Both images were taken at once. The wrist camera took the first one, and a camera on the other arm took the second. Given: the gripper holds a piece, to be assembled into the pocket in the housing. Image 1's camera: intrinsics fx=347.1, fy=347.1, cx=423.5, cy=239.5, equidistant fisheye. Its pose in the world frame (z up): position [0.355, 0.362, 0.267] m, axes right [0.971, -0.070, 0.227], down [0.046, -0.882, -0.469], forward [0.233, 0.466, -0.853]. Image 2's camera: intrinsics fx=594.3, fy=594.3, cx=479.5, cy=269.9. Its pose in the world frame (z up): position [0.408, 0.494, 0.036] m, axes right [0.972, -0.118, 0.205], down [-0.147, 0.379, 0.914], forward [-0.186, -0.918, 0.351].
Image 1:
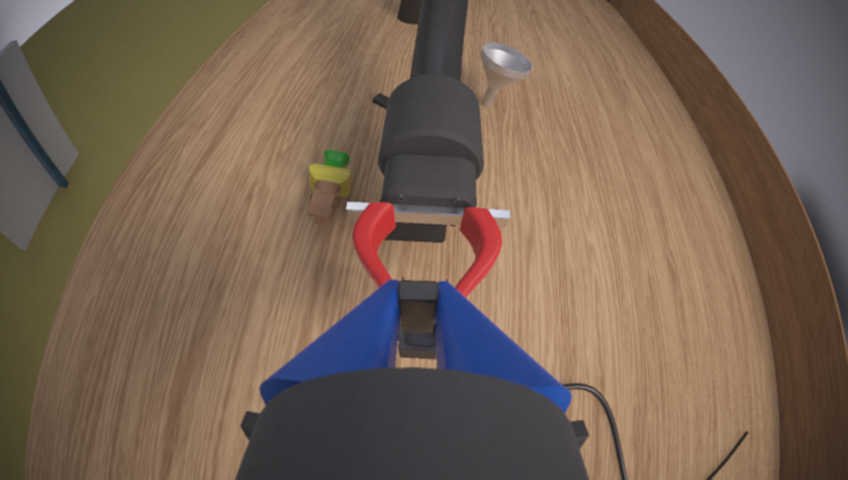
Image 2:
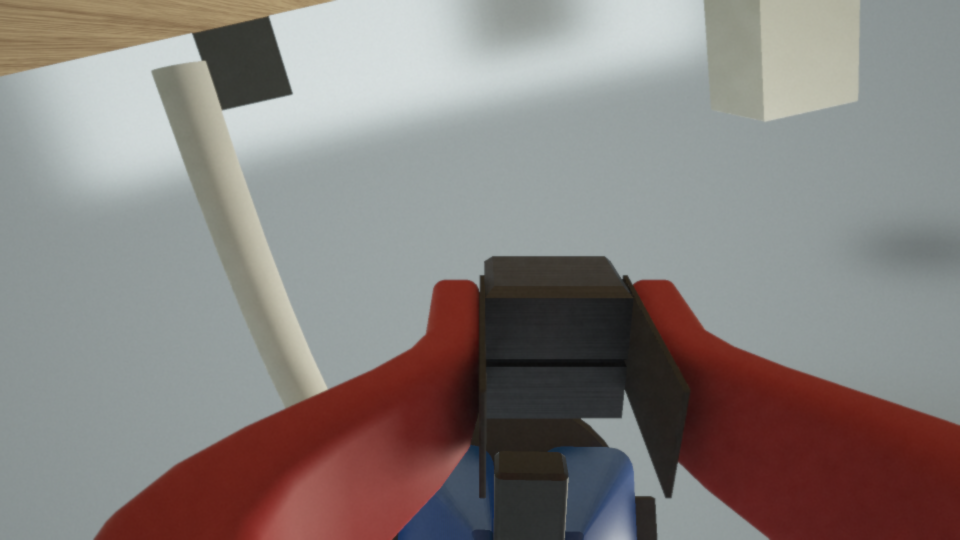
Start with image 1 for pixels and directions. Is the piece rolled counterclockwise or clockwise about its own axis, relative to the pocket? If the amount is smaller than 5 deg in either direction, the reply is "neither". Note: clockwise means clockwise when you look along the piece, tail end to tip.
neither
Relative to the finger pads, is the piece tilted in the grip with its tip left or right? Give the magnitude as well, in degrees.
0 deg
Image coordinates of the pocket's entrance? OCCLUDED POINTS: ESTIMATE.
(422,333)
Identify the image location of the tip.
(417,324)
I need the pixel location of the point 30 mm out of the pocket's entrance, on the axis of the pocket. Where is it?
(423,316)
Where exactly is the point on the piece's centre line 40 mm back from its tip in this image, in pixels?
(418,293)
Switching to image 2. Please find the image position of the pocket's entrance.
(547,390)
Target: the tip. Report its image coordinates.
(530,462)
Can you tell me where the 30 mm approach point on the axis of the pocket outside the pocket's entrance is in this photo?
(541,518)
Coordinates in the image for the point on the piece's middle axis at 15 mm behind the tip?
(528,522)
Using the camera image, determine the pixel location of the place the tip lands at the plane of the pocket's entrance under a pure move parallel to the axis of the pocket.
(533,390)
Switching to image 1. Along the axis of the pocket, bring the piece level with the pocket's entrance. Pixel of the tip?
(417,333)
